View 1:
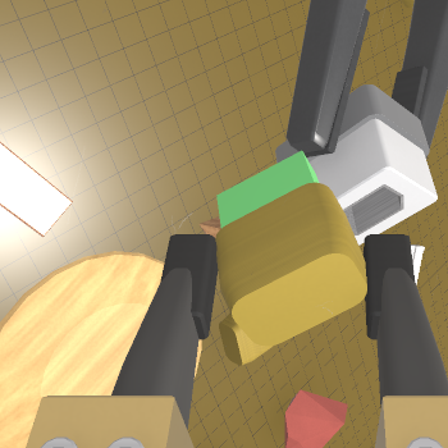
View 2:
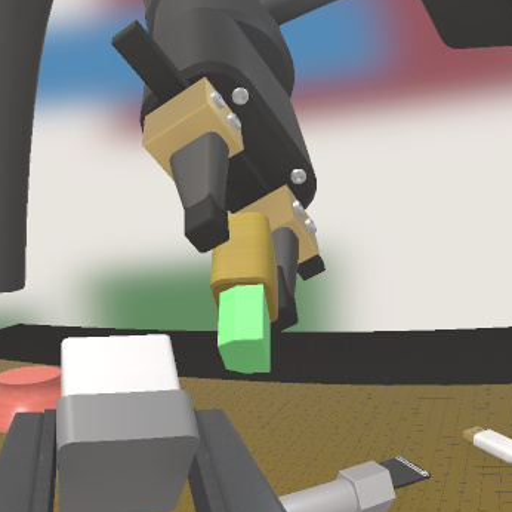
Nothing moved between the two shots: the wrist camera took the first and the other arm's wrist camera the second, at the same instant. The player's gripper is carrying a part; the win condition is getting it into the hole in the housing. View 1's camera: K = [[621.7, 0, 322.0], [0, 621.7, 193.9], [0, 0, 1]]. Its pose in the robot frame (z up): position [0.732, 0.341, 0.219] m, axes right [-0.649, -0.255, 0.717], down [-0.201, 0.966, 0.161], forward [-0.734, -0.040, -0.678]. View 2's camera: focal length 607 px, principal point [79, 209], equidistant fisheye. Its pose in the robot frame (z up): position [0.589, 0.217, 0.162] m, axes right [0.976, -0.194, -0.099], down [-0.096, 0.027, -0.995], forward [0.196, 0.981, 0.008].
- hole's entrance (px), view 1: [365, 214]
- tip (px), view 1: [270, 190]
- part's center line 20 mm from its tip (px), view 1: [287, 252]
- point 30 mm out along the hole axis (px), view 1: [391, 332]
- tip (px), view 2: [243, 358]
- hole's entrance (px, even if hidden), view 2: [111, 381]
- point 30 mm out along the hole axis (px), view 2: [100, 280]
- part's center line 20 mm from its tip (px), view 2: [246, 280]
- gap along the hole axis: 5.2 mm
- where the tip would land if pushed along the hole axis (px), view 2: [249, 376]
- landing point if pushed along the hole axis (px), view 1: [268, 170]
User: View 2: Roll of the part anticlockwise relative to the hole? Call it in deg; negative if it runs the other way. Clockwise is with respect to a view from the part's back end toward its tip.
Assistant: -21
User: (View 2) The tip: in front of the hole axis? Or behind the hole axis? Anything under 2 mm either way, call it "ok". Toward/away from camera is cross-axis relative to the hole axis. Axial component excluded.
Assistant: behind
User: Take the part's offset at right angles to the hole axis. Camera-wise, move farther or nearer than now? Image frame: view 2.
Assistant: Nearer
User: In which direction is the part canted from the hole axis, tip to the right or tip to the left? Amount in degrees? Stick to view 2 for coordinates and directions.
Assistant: 16° left
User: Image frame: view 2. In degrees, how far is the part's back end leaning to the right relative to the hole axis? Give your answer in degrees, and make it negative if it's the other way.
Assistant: 16
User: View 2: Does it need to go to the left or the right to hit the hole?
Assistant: left
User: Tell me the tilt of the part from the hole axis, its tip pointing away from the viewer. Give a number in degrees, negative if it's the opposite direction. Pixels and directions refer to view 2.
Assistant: 13
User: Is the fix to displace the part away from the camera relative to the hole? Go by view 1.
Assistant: Yes
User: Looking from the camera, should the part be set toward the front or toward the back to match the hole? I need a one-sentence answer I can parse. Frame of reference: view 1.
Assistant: It should be set toward the back.
